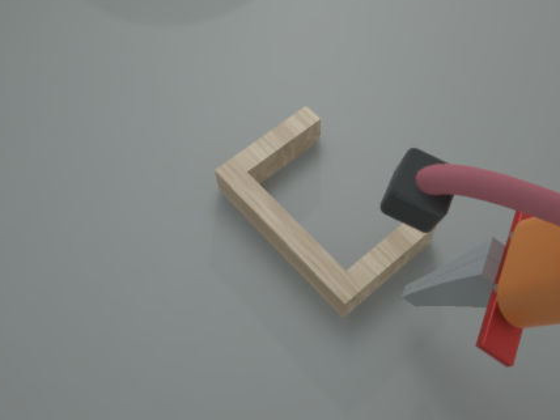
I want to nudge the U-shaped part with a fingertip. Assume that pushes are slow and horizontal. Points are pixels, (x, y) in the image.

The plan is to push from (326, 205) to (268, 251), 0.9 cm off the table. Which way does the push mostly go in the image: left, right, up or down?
left

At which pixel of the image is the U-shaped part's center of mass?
(309, 216)

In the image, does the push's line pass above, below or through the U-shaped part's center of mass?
Through it

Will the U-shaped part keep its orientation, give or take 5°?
Yes
